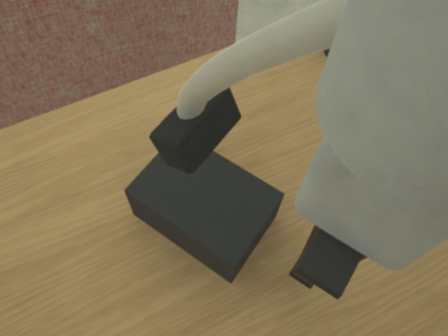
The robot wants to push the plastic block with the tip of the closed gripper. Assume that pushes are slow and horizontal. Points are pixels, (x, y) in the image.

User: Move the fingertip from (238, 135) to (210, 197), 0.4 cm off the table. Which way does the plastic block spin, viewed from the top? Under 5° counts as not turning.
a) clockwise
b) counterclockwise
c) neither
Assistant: c
